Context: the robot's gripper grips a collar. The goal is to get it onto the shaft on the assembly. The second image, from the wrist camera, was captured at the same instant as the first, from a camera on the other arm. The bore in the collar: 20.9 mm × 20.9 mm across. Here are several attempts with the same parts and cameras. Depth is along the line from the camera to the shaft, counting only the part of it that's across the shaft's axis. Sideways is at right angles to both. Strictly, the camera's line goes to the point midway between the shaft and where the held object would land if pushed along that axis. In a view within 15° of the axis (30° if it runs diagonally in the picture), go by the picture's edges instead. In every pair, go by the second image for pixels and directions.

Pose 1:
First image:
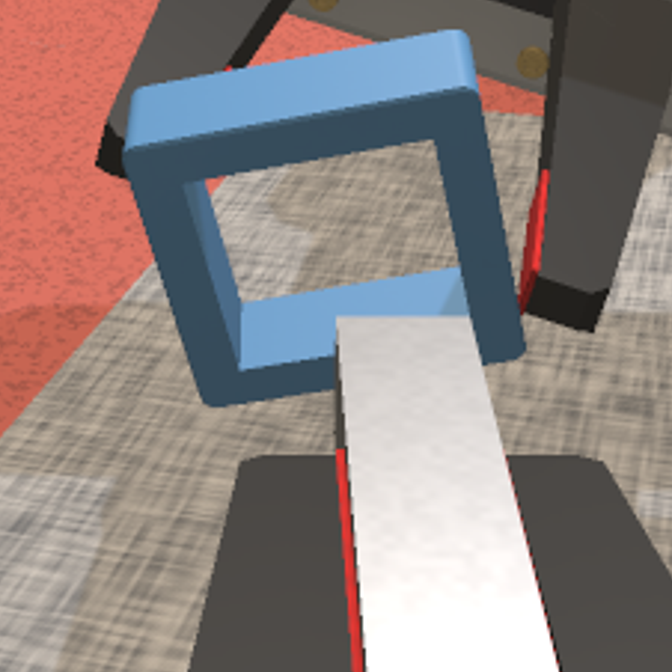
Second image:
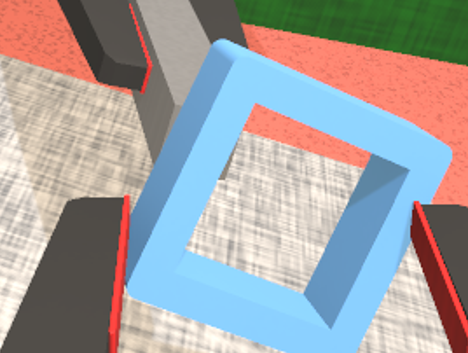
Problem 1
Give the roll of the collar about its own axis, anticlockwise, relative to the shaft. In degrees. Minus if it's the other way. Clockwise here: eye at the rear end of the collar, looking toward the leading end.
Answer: -13
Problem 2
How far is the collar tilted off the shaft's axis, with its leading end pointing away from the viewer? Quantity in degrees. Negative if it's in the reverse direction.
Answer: 11
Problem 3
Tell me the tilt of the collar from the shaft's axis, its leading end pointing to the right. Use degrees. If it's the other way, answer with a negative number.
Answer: -7
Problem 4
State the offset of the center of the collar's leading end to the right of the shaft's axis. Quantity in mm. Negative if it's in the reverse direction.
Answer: 5.5
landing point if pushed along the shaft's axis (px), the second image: (239, 130)

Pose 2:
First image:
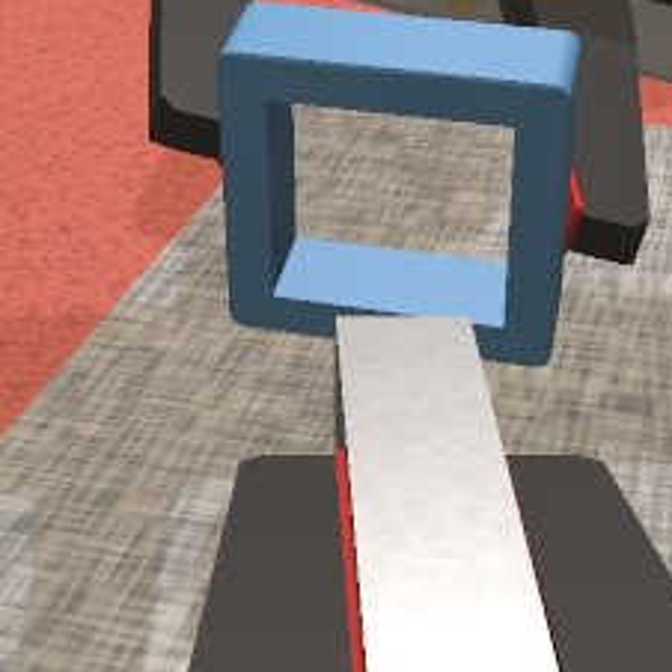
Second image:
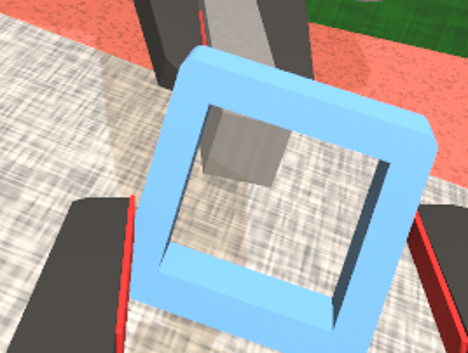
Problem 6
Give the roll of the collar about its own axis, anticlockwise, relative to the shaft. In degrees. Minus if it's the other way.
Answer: 0
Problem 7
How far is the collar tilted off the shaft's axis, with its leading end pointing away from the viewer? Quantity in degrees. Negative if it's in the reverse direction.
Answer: 17
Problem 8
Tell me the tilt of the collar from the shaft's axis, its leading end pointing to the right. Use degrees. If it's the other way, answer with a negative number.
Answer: 7
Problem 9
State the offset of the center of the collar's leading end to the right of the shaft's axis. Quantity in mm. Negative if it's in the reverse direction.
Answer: 2.4
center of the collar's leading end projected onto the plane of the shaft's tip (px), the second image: (258, 118)
